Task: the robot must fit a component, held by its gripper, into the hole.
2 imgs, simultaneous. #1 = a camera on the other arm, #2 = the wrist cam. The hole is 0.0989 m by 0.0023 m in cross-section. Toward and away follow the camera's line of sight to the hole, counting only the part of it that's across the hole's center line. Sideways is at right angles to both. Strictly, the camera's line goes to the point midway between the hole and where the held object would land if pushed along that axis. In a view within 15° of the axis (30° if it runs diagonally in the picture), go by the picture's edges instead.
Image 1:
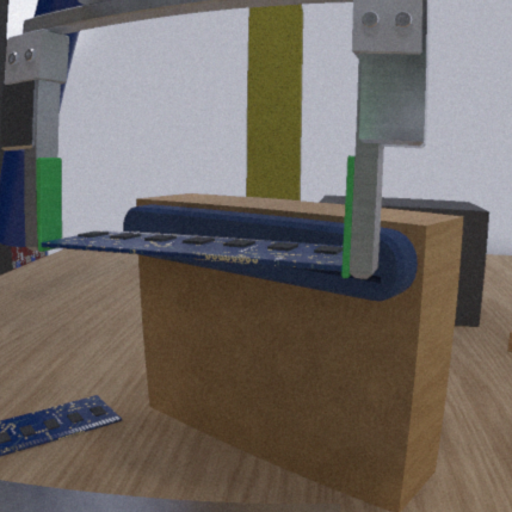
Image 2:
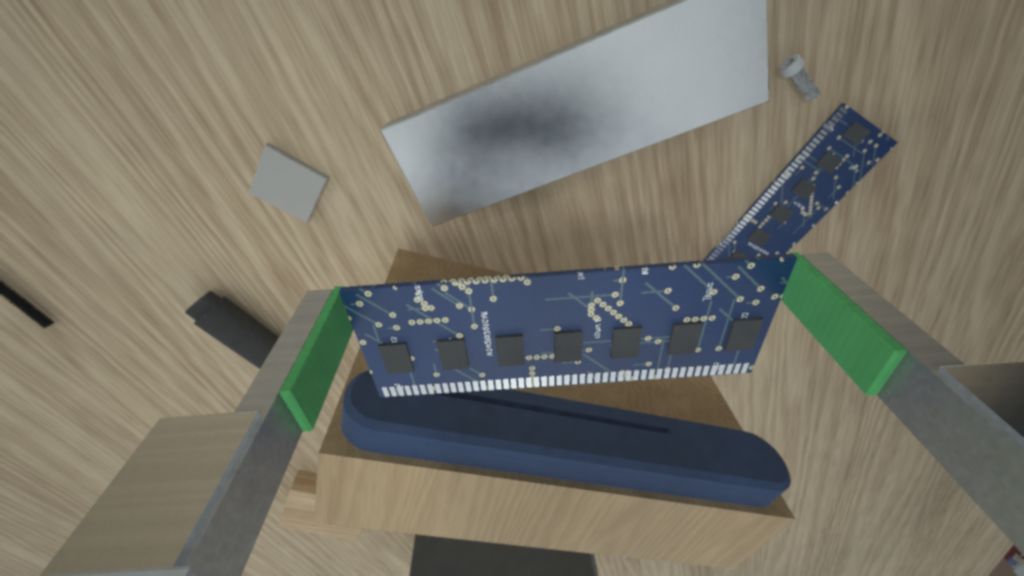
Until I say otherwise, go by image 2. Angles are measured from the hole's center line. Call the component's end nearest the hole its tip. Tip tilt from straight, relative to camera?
11.3° away from the camera.
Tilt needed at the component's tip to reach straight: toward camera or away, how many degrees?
Toward, 11.3°
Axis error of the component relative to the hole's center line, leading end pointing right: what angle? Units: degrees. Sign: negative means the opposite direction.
17.2
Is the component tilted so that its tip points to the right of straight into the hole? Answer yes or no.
yes
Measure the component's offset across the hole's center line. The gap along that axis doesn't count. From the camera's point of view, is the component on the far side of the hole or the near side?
The near side
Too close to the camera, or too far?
Too close.
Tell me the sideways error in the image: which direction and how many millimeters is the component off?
Right, 4.7 mm
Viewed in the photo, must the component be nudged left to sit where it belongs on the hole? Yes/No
Yes
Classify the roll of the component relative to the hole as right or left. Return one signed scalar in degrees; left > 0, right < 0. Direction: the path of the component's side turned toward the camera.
0.1
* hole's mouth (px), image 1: (264, 260)
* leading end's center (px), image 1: (220, 239)
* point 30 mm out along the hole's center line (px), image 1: (207, 274)
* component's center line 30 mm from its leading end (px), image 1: (178, 251)
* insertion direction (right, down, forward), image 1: [0.59, -0.19, 0.79]
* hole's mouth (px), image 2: (532, 408)
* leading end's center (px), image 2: (563, 383)
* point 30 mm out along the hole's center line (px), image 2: (565, 338)
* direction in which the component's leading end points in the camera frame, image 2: [0.07, 0.80, 0.60]
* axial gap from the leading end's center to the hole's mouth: 23.6 mm
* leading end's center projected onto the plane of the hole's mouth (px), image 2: (535, 437)
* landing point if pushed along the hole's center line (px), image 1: (264, 231)
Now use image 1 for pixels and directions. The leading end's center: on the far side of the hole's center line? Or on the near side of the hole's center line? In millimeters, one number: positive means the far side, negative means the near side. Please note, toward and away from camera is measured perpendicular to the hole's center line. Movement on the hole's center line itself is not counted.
-3.0
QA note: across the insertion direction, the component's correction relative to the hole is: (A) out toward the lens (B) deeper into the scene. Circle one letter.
B
